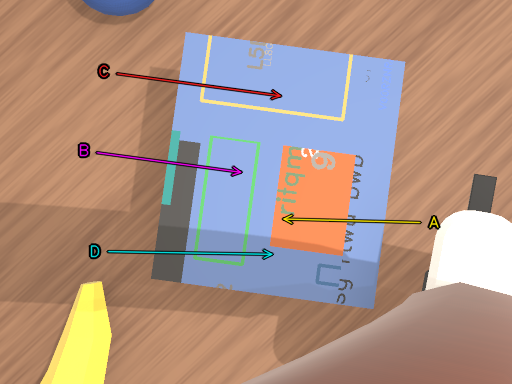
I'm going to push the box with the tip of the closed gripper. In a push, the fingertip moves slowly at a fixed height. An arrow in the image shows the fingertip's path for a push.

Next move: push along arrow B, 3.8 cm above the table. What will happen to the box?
It slides along with almost no turn.
